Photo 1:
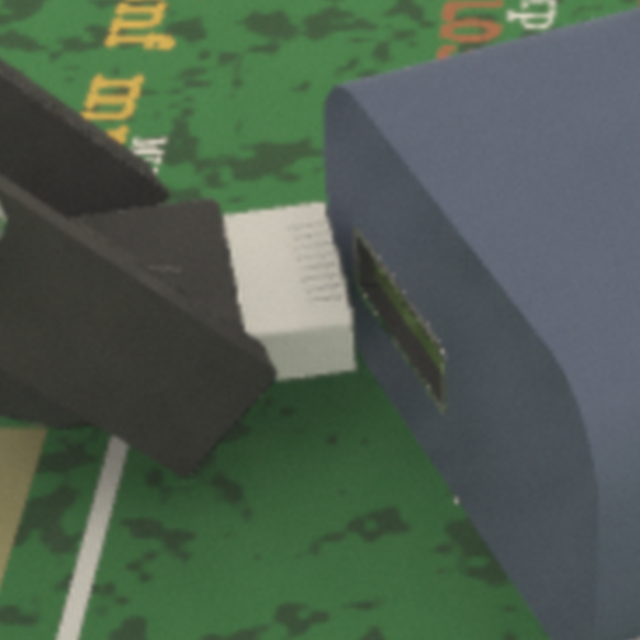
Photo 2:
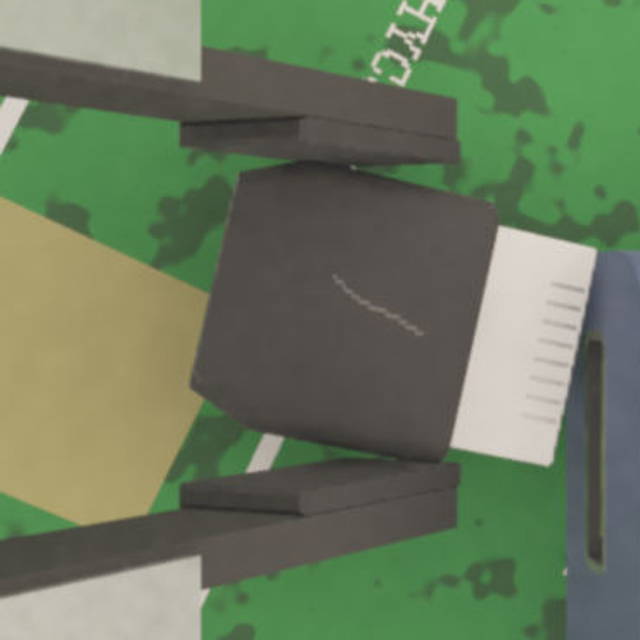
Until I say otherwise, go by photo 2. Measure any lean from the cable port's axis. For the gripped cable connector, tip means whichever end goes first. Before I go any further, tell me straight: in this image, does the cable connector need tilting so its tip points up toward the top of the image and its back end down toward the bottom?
Yes

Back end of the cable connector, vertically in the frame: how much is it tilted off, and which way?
13°, up

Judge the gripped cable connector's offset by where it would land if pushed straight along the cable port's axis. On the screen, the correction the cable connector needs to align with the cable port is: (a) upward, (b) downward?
(b) downward

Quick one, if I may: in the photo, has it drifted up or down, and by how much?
Up, 9 mm

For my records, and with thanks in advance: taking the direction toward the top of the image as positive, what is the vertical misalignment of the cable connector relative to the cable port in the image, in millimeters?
+9 mm
